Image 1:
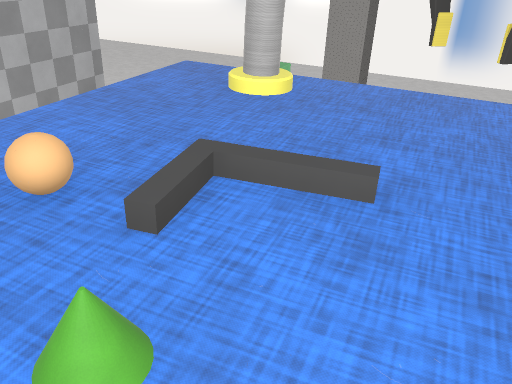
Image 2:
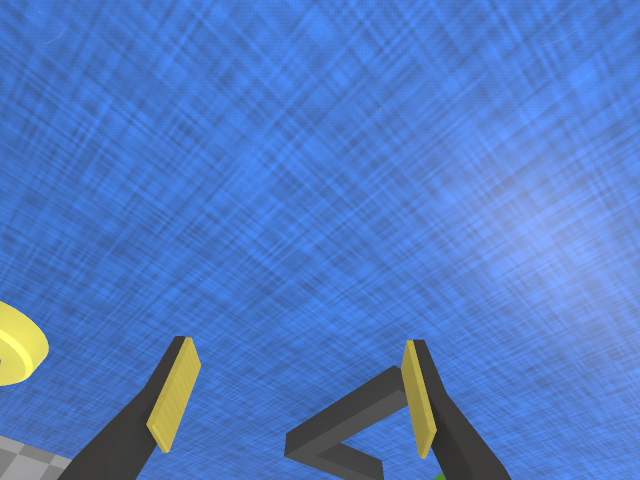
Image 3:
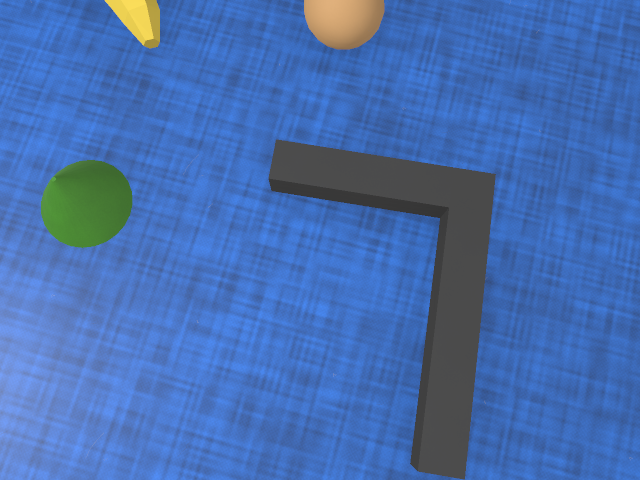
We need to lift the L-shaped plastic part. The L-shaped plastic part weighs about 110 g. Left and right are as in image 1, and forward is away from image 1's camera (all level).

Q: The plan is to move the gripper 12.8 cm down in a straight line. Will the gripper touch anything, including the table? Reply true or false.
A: true
